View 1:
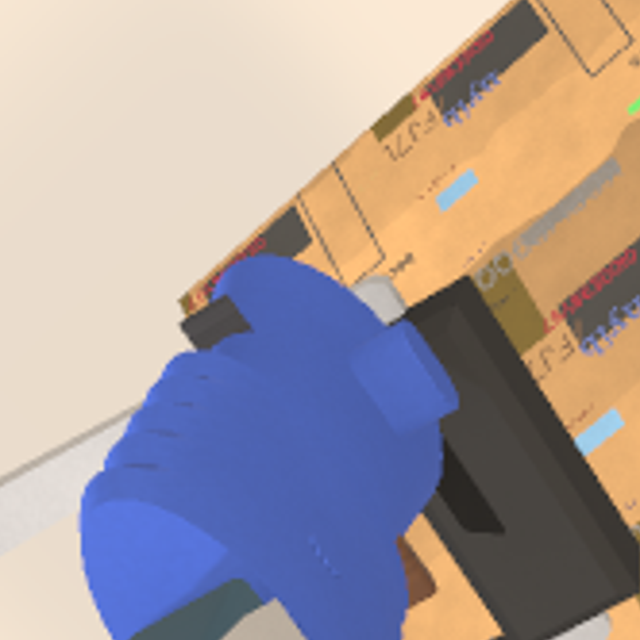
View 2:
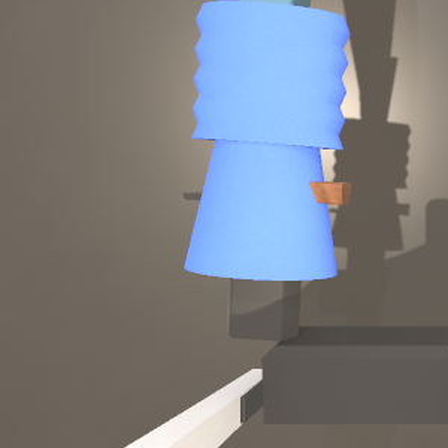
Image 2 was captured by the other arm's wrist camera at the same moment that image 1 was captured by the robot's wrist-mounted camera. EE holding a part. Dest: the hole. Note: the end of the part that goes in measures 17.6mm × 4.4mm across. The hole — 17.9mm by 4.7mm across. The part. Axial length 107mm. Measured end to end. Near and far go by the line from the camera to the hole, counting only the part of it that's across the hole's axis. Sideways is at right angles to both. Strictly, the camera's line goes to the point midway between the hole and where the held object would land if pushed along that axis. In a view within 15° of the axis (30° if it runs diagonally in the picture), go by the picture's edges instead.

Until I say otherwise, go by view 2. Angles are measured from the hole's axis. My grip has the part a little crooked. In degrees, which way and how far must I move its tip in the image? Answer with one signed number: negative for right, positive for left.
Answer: -4°
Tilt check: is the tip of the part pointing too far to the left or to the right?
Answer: left
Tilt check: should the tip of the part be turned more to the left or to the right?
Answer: right
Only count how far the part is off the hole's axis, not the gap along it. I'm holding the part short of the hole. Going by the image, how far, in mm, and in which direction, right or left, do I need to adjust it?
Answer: 21.5 mm, right
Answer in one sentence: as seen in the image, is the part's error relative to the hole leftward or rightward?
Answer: Its error is leftward.
